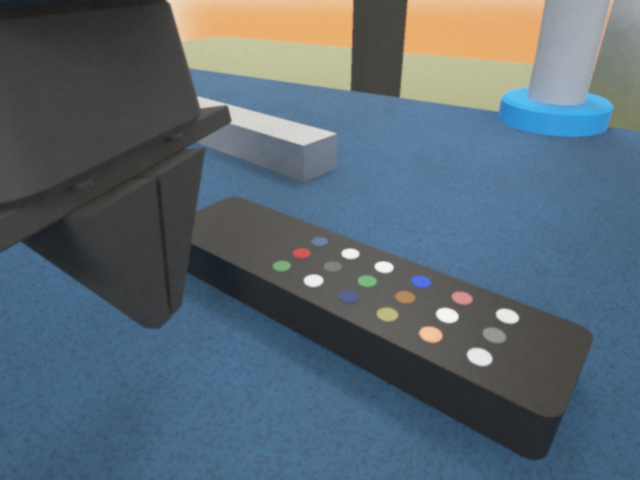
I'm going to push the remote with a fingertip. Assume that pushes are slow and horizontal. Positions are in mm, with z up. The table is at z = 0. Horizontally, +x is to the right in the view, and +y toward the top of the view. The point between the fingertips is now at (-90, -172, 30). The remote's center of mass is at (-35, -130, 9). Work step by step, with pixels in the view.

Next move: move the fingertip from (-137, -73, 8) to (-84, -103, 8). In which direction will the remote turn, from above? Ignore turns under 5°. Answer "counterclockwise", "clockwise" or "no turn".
Center of mass: (340, 289)
Path: (134, 224) to (230, 255)
The line of the push goes through the center of mass.
That leaves almost no lever to turn it.
Answer: no turn
